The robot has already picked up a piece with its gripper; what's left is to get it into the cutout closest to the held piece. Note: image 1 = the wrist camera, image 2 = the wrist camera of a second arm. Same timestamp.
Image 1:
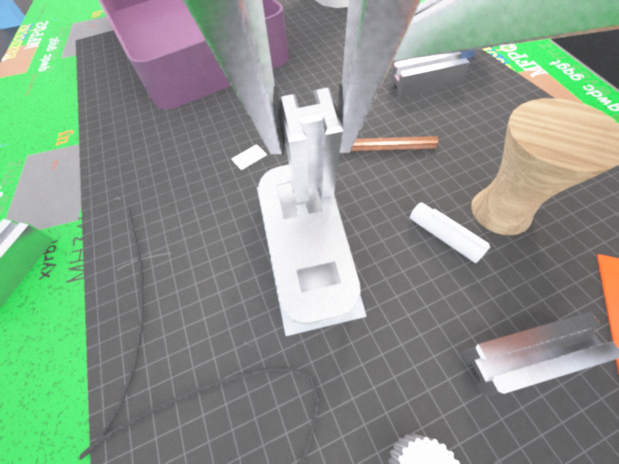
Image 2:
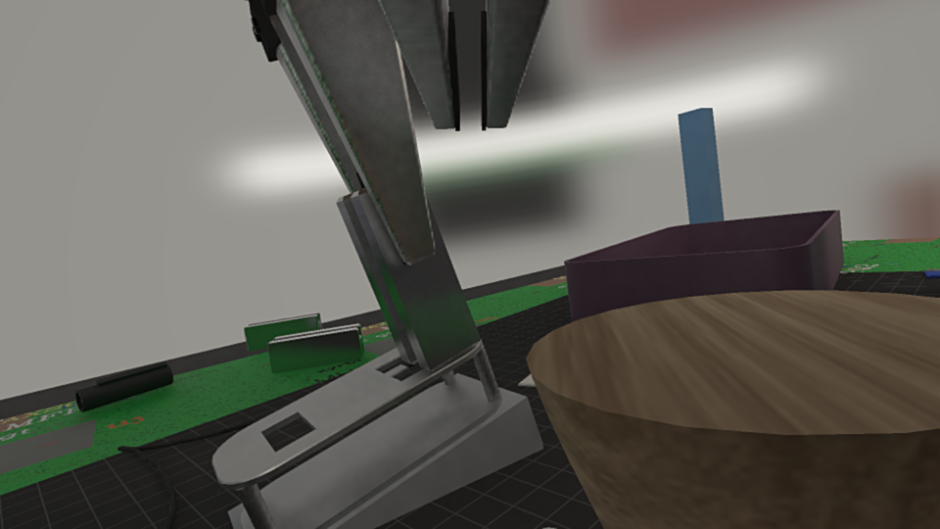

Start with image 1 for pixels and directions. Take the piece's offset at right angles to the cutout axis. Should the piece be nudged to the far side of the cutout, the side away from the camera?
No
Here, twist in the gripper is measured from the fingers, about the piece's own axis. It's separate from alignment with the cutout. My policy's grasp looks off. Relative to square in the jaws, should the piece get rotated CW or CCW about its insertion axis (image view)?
CW
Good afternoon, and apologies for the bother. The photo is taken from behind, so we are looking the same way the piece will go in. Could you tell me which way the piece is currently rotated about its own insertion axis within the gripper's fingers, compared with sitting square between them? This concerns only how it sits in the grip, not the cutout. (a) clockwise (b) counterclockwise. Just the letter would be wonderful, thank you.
b
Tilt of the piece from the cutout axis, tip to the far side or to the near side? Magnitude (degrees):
far side, 2°
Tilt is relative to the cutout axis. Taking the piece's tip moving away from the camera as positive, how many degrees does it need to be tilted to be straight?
-2°
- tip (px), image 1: (311, 183)
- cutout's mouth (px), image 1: (299, 196)
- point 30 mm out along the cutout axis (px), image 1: (295, 169)
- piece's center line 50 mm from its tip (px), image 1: (310, 129)
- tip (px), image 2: (442, 353)
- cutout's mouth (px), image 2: (415, 359)
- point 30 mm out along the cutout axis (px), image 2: (385, 280)
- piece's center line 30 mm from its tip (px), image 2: (410, 273)
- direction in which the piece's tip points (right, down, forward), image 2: [0.34, 0.92, 0.21]
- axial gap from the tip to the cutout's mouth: 0.4 mm
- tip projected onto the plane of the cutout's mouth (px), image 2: (442, 354)
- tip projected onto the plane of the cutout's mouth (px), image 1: (311, 183)
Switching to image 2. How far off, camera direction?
5.6 mm too close to the camera.
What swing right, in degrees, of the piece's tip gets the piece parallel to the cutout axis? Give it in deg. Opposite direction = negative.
-2
